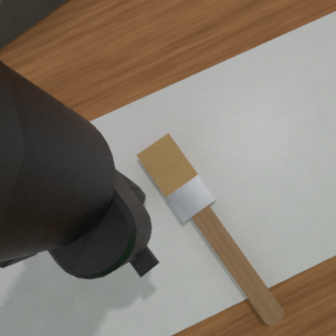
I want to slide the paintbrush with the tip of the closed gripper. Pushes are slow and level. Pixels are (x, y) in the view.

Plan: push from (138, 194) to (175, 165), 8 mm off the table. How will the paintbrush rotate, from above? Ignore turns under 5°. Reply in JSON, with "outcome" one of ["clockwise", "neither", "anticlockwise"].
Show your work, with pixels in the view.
In the view, it goes mostly right.
The center of mass is at (205, 217).
The push's line passes above the center of mass.
Pushing right, above the center of mass, turns it clockwise.
Answer: {"outcome": "clockwise"}
